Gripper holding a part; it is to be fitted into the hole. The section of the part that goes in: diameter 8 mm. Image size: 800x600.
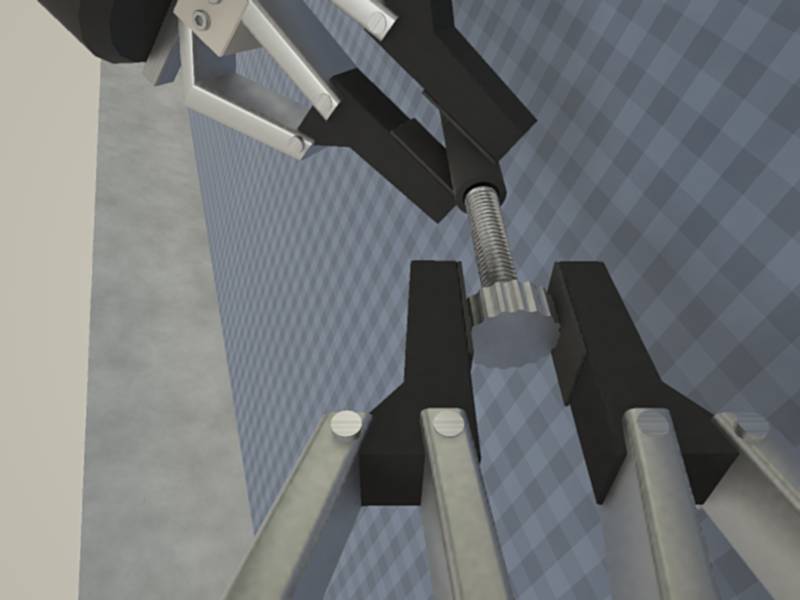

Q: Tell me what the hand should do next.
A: It's lined up and straight, so slide it straight in.
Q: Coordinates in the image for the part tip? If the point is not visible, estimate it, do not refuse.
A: (481,198)
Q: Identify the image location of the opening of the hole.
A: (481,196)
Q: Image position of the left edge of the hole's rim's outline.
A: (462,200)
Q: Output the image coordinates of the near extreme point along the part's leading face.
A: (478,186)
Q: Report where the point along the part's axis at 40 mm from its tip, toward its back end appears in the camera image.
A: (509,330)
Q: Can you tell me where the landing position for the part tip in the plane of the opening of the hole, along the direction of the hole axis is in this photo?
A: (480,197)
